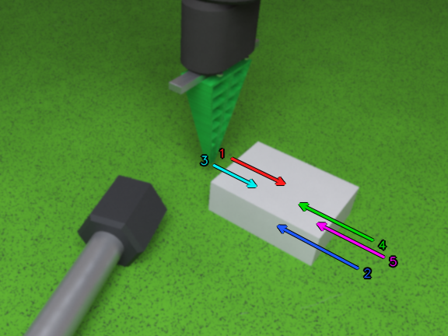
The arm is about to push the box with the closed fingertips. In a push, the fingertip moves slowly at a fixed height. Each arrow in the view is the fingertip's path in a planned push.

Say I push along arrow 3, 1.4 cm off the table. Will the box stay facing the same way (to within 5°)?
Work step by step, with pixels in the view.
The push goes from (214, 165) to (255, 185).
In the view, it goes mostly right.
The center of mass is at (282, 198).
The push's line passes through the center of mass.
Pushing right, through the center of mass, slides it with almost no turn.
Answer: Yes.
